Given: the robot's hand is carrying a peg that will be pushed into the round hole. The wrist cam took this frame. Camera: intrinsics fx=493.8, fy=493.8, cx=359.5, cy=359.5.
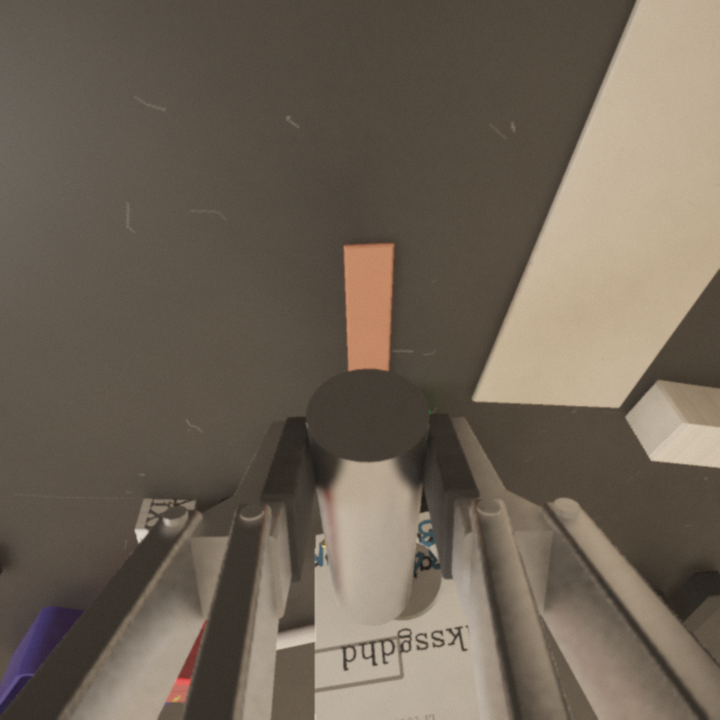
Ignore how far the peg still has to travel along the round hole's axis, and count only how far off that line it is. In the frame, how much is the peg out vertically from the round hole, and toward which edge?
6.6 mm, toward the bottom edge
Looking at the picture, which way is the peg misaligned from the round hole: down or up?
Down
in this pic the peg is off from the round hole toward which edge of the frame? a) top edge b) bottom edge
b
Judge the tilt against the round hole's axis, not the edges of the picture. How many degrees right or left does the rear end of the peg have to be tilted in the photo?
15° left.
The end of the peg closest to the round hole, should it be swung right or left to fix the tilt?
It should be swung right.
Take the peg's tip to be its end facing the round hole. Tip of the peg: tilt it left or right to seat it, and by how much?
Right by 15°
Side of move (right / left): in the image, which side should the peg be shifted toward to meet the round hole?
Right
